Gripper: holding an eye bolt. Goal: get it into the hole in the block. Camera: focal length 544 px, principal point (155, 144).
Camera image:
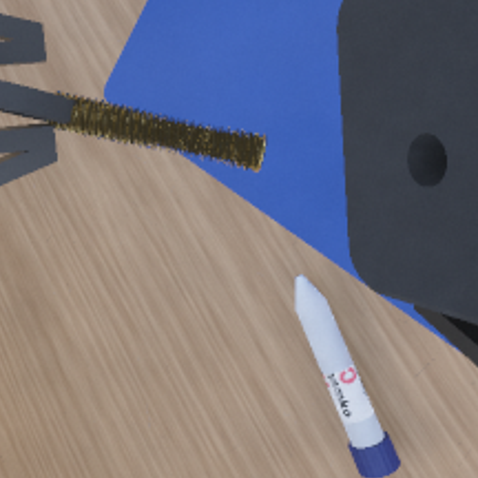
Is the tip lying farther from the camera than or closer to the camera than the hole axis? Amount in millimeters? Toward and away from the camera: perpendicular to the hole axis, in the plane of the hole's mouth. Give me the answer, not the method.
6.1 mm farther
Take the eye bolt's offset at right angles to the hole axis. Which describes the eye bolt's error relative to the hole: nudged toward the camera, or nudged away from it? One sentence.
It's nudged away from the camera.
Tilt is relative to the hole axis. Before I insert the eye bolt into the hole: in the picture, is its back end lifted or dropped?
Lifted
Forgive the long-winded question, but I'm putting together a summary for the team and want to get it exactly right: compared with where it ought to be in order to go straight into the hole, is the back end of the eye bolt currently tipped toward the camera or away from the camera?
Away
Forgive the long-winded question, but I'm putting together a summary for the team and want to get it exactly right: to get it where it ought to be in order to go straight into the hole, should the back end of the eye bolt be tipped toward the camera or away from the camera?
Toward
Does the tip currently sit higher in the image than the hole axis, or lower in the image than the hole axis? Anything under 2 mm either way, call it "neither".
neither
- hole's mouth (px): (426, 160)
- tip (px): (262, 153)
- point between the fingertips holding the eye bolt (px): (49, 93)
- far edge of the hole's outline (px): (407, 160)
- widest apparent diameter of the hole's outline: 54 px
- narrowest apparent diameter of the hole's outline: 39 px
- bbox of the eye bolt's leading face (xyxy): [257, 134, 267, 172]
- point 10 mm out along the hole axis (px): (330, 163)
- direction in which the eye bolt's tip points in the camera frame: [0.98, 0.21, -0.07]
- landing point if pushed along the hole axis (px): (382, 150)
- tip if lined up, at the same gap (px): (293, 164)
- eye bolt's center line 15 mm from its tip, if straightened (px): (110, 157)
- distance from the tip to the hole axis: 6.2 mm
